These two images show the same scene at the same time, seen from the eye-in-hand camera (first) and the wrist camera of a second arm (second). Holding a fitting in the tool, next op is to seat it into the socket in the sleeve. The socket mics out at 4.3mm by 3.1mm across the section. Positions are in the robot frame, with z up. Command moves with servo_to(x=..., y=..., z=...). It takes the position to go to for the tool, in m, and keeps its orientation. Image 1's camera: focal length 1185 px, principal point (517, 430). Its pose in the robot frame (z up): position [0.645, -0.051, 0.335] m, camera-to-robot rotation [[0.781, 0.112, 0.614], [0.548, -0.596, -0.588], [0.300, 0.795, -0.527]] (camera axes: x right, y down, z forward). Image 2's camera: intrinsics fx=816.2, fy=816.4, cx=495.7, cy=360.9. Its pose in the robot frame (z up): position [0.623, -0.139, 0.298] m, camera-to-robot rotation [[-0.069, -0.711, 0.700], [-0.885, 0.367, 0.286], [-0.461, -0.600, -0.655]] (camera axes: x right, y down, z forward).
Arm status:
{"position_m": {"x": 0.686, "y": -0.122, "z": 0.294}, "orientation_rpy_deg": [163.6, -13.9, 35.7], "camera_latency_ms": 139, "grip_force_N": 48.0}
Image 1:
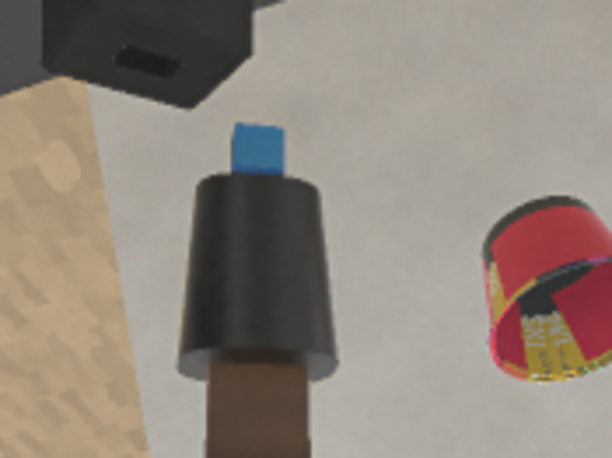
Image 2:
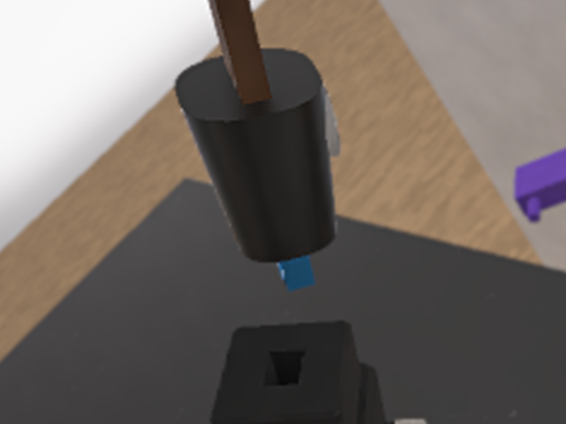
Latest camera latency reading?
139 ms
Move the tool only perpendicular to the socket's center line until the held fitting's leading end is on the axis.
servo_to(x=0.677, y=-0.121, z=0.295)
